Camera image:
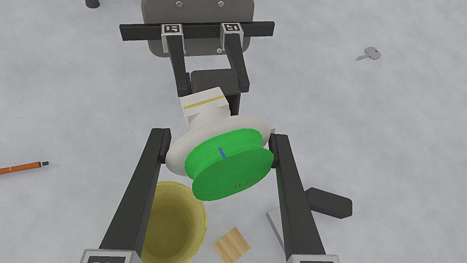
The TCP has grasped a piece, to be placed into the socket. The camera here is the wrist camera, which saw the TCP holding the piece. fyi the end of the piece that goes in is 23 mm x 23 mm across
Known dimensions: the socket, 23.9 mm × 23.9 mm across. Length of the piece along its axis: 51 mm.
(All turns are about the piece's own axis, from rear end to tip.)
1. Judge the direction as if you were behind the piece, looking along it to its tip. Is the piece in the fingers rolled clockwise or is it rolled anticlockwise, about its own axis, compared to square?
anticlockwise
